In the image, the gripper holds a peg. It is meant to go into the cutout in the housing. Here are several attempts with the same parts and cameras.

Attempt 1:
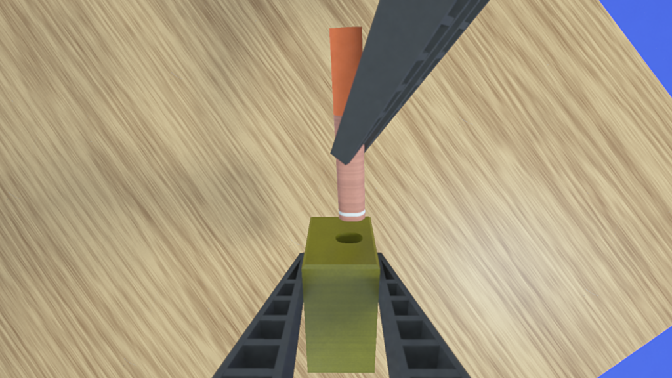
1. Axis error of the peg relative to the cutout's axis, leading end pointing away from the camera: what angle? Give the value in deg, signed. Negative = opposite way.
1
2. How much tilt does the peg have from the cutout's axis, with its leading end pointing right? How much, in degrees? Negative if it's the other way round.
2
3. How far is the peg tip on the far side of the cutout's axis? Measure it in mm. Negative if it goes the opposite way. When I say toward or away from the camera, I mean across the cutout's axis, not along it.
1.1
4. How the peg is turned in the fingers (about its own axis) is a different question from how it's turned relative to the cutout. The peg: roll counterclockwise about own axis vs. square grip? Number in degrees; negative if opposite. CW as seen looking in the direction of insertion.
23

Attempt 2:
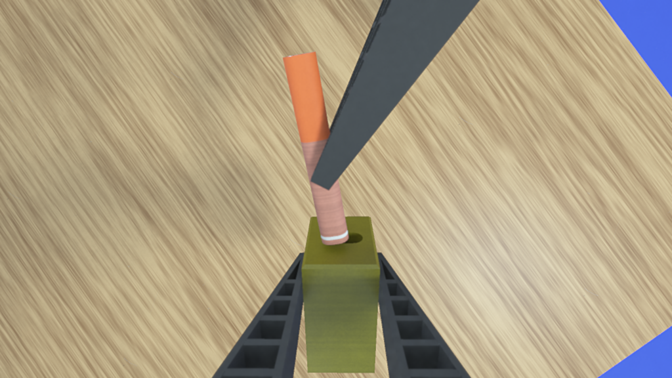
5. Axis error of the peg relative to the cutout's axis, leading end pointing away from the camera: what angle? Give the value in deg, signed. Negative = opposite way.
1
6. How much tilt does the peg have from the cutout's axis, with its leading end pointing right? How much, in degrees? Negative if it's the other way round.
9
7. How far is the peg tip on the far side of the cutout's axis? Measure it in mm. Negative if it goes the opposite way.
-5.5
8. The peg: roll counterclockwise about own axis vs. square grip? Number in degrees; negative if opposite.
0

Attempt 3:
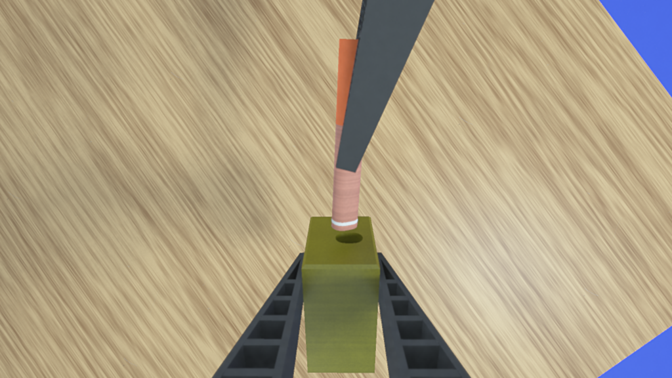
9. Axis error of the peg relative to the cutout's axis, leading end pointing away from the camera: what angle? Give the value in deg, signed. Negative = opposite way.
0
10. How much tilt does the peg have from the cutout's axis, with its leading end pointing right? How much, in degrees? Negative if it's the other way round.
-3
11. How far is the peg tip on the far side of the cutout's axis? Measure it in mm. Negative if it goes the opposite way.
-0.2
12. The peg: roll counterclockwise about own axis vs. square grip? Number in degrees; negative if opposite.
25

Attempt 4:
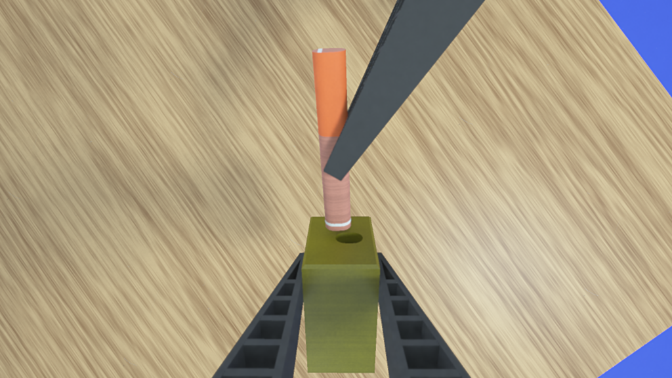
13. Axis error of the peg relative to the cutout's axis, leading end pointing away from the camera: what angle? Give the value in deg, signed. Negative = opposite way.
9
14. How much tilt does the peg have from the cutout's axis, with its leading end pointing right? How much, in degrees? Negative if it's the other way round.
2
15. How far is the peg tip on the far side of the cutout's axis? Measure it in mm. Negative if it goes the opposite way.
5.2
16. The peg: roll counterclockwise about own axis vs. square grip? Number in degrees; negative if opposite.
0
